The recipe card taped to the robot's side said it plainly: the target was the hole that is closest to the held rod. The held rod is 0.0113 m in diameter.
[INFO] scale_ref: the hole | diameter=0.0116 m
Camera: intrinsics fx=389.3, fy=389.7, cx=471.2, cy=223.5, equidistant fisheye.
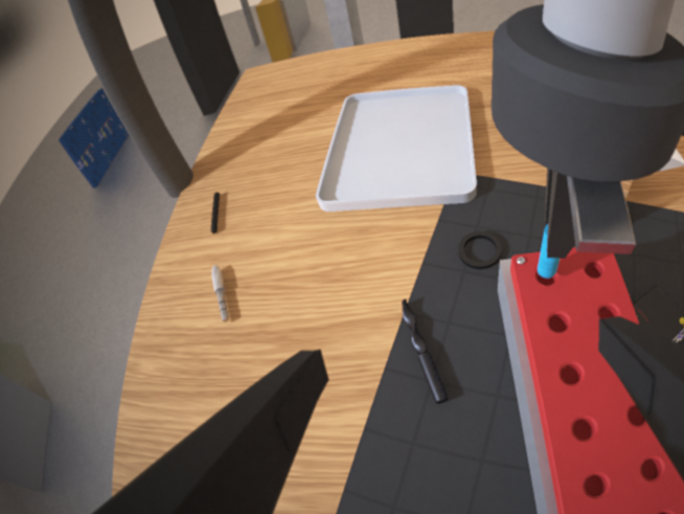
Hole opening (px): [546, 275]
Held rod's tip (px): [547, 269]
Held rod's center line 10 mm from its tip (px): [549, 260]
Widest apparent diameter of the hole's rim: 19 px
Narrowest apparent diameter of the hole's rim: 16 px
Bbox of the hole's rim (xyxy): [537, 267, 556, 284]
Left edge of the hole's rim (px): [537, 273]
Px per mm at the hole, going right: 1.7
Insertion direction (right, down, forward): [0.02, 0.62, 0.78]
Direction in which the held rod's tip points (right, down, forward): [0.04, 0.63, 0.78]
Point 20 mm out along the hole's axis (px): [551, 257]
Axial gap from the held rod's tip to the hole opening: 7.0 mm
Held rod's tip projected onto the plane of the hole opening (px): [545, 275]
